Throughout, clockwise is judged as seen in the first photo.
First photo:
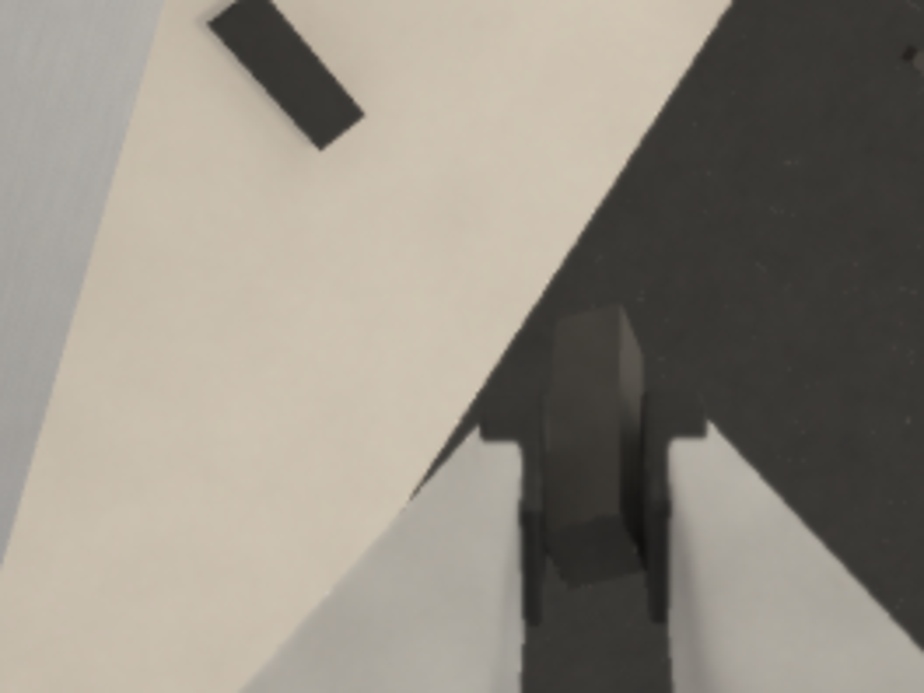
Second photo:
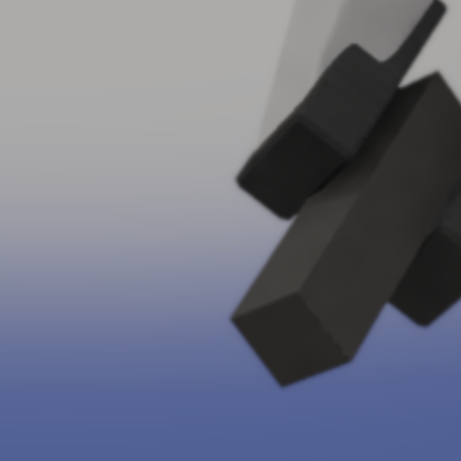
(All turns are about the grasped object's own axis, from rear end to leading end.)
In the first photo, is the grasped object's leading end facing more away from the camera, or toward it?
Away
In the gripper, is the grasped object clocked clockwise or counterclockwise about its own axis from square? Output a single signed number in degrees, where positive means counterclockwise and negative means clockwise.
19
